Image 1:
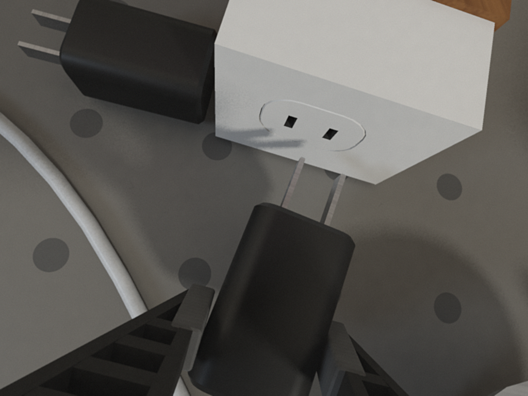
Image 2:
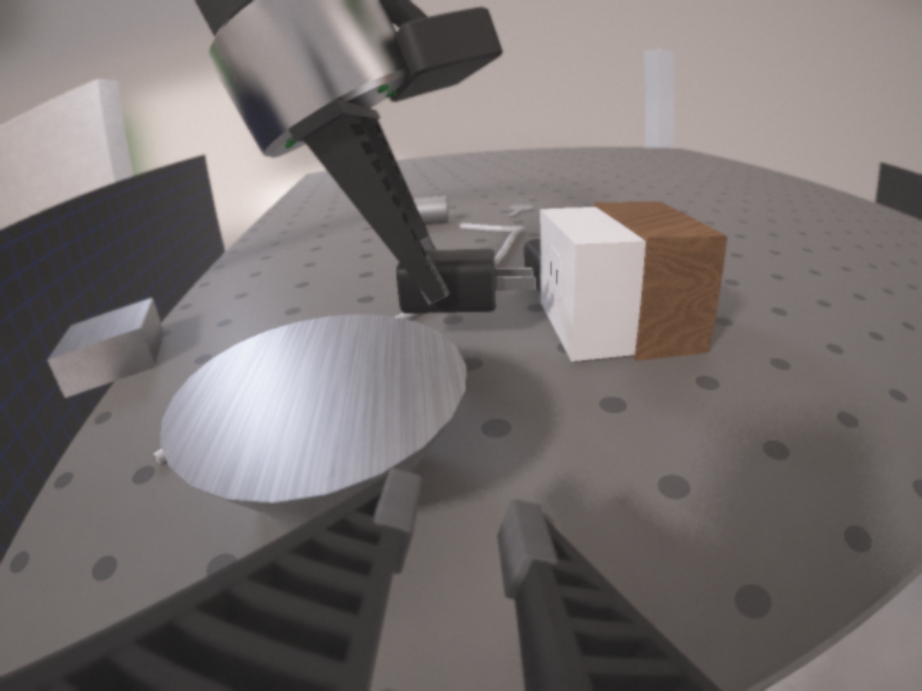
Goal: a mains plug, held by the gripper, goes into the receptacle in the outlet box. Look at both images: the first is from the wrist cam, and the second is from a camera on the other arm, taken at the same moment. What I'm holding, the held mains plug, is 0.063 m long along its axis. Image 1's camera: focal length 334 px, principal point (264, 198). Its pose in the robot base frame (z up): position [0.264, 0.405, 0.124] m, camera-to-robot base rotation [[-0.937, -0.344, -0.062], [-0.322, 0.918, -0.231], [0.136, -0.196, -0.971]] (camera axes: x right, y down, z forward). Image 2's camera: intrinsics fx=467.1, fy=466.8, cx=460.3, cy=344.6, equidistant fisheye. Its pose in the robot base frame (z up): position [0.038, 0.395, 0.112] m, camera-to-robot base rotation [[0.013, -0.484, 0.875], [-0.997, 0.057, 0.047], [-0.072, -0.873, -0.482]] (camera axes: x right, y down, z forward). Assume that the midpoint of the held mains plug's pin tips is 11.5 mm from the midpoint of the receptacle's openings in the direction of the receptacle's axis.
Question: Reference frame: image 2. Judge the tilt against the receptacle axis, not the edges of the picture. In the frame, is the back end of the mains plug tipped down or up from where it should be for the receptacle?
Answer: up
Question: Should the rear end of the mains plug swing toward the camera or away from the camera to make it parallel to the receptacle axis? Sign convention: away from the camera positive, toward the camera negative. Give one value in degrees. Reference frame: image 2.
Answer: -6
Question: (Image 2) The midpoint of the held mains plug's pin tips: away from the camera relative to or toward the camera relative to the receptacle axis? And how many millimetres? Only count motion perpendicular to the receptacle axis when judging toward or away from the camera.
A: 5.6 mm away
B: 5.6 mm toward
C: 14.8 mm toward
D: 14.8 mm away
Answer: B
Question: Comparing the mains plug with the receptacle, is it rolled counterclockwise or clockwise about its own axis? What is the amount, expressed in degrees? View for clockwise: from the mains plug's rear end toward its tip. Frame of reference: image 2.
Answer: counterclockwise, 2°
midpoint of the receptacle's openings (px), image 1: (310, 128)
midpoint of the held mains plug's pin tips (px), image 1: (320, 168)
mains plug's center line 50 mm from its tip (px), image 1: (259, 337)
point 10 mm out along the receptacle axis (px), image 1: (302, 158)
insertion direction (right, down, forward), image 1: [0.25, -0.94, 0.23]
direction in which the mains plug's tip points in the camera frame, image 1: [0.36, -0.90, 0.25]
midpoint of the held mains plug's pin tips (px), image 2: (533, 278)
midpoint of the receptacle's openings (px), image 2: (553, 272)
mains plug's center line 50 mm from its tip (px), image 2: (429, 281)
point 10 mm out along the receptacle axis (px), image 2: (534, 274)
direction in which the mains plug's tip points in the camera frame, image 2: [1.00, -0.02, -0.07]
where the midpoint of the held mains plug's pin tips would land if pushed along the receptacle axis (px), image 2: (556, 277)
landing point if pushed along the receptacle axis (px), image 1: (328, 134)
